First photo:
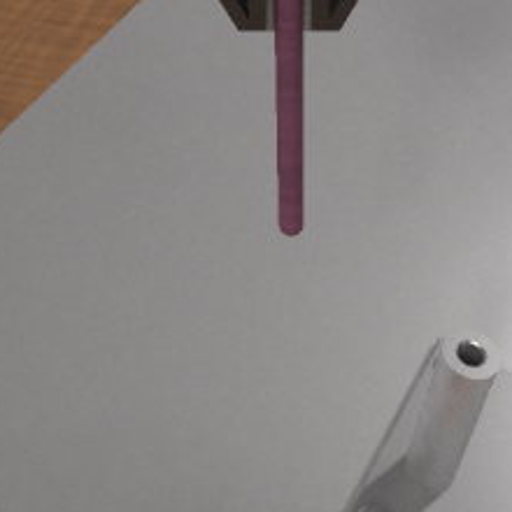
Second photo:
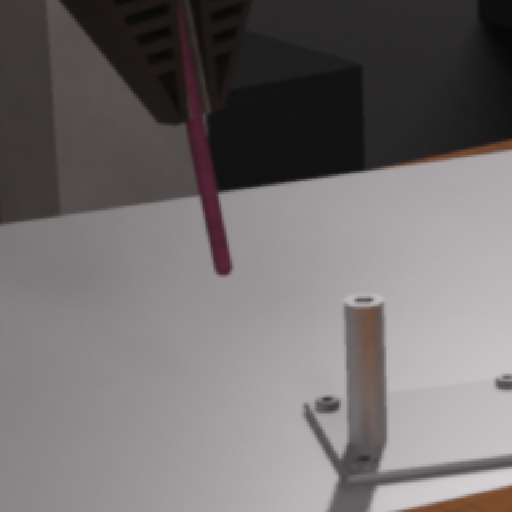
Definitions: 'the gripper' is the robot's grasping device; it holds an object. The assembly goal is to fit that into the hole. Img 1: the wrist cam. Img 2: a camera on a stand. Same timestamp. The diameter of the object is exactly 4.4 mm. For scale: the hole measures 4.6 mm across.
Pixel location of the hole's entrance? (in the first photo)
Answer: (471, 353)

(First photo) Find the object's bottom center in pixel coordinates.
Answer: (291, 233)

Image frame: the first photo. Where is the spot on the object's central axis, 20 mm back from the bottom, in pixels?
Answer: (290, 137)

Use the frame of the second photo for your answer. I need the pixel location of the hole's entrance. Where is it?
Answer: (363, 299)

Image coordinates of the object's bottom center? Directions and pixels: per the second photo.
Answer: (225, 275)

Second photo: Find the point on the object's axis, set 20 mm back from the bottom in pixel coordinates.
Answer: (209, 197)

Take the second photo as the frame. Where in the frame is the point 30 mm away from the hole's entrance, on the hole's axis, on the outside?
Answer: (360, 184)

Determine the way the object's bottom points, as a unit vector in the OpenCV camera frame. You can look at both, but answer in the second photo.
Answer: [0.14, 0.95, 0.27]

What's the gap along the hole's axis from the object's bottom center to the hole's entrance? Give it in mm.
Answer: 11.2 mm

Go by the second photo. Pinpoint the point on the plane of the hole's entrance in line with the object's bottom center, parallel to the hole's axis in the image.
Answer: (227, 319)

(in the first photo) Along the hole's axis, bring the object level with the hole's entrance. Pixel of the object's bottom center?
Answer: (285, 276)

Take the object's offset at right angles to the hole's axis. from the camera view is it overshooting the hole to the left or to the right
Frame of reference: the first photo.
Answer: to the left

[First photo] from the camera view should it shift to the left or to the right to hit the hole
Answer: to the right

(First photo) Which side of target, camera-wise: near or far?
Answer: Far.

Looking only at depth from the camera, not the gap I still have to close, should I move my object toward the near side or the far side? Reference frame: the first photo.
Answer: Toward the near side.

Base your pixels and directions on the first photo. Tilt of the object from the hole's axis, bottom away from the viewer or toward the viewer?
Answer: Toward
